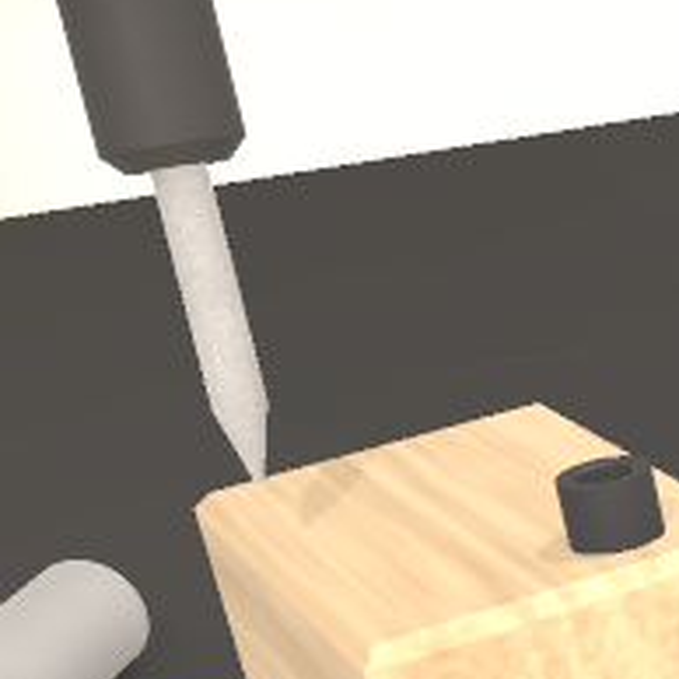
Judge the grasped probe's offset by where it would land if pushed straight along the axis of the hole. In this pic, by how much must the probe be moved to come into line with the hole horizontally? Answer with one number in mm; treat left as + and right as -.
-32 mm
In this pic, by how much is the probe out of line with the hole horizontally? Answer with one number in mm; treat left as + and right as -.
+32 mm
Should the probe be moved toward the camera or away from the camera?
toward the camera
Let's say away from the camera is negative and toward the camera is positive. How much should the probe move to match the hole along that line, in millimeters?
+17 mm
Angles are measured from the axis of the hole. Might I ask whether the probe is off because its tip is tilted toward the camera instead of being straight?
Yes
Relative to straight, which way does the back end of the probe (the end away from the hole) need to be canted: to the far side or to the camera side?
Camera side
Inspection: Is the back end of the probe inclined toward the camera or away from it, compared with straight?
The back end is inclined 11° away from the camera.
